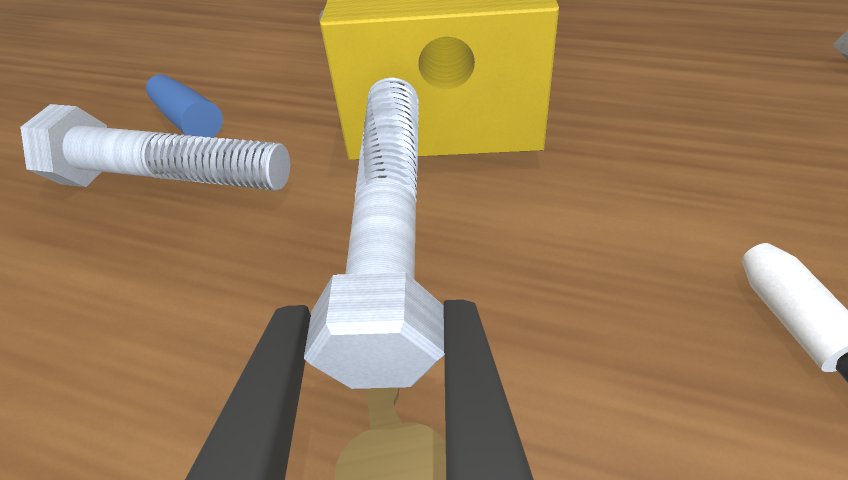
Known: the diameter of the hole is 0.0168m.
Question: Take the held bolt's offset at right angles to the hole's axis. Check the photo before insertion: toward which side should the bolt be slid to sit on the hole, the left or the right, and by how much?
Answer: The right, 16 mm

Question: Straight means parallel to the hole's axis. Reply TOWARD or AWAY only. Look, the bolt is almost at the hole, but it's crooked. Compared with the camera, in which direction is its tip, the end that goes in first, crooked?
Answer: TOWARD

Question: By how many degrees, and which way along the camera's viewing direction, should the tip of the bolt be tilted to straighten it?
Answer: 3° away from the camera

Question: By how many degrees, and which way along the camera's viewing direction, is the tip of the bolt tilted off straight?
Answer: 3° toward the camera

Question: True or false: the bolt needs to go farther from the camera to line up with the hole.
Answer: False

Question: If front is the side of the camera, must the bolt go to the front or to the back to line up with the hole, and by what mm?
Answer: To the front, 11 mm.
